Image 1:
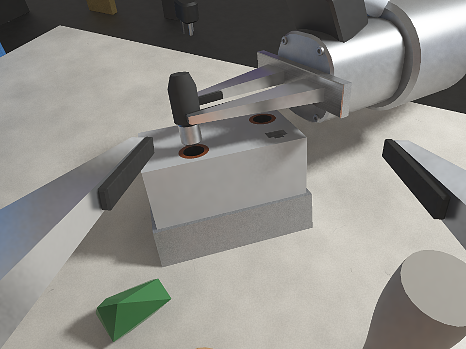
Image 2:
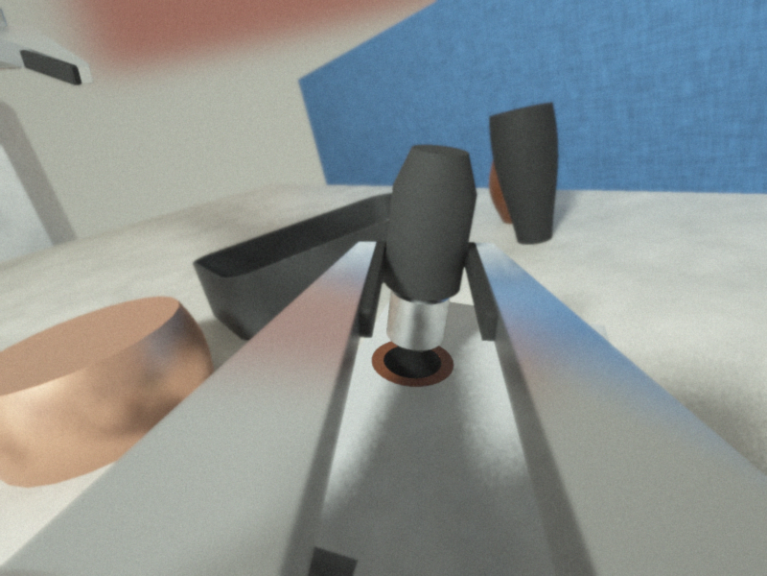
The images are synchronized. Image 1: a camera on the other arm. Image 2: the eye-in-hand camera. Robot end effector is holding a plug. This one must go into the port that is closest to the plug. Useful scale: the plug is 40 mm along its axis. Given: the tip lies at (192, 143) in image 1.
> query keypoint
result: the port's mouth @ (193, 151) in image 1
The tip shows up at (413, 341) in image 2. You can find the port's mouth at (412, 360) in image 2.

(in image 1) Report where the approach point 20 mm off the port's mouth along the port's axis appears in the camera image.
(188, 119)
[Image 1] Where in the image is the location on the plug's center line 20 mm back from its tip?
(186, 109)
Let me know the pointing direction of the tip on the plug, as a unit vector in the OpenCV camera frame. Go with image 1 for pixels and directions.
[0.12, 0.87, 0.47]
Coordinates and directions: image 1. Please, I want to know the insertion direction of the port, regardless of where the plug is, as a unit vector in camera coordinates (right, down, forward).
[0.10, 0.85, 0.52]
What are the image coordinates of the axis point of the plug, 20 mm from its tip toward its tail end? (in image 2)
(425, 254)
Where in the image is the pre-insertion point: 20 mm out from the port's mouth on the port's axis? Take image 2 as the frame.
(417, 277)
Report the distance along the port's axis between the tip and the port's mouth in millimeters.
5.1 mm
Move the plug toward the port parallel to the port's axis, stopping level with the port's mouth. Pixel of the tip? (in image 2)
(412, 360)
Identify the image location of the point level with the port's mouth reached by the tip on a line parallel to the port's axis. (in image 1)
(193, 151)
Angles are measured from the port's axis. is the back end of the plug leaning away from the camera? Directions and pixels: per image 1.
yes
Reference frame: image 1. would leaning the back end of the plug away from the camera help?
no
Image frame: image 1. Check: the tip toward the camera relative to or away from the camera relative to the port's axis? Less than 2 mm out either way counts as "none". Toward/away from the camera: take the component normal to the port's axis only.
none
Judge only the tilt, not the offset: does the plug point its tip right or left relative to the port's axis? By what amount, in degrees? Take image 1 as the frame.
0°
